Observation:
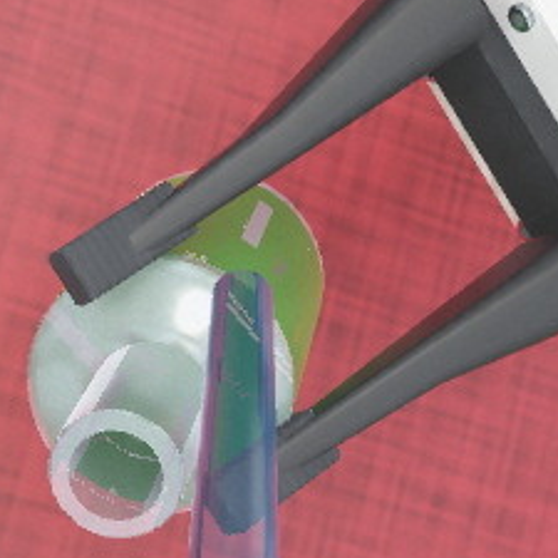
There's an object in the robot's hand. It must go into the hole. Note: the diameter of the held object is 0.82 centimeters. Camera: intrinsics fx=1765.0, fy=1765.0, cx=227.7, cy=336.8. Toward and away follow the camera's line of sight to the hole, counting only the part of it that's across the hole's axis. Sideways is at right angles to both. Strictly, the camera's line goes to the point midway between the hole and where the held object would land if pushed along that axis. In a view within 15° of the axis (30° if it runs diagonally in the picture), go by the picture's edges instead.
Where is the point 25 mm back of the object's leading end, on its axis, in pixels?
(240, 360)
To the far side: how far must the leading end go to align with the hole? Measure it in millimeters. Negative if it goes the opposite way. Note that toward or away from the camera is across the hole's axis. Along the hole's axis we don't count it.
31.7
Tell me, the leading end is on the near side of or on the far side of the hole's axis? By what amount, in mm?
31.7 mm to the near side
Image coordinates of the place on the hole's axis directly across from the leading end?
(112, 481)
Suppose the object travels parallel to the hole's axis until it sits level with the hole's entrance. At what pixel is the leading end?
(244, 294)
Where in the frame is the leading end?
(242, 298)
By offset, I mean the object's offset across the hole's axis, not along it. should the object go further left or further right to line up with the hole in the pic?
further left
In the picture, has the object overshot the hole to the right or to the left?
It has overshot to the right.
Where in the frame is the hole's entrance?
(115, 475)
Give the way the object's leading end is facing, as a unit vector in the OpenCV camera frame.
[0.02, -0.31, 0.95]
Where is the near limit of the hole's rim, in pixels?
(134, 435)
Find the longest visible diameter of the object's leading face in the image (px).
62
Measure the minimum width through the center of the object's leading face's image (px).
59
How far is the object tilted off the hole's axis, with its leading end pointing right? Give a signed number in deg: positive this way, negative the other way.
-6
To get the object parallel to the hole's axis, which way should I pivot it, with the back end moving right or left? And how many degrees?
6 degrees left
